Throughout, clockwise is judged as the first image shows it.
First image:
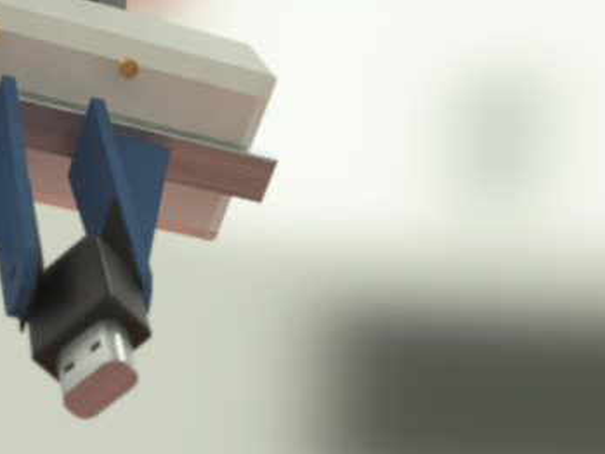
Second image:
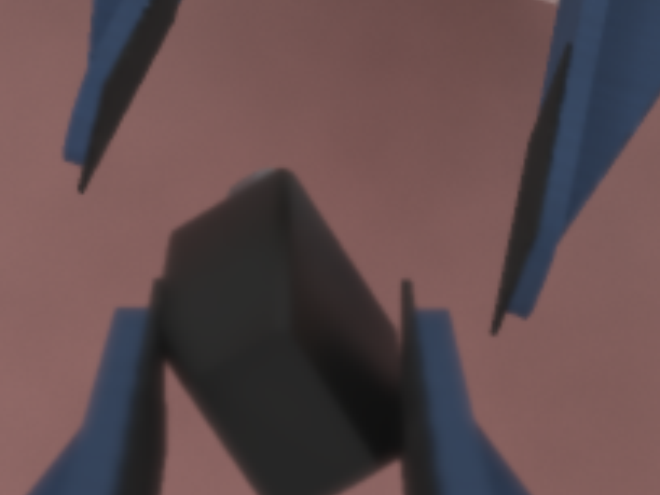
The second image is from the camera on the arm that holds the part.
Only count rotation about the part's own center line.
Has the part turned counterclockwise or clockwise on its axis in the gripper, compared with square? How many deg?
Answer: Clockwise, 32°

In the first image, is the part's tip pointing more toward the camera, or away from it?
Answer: Toward
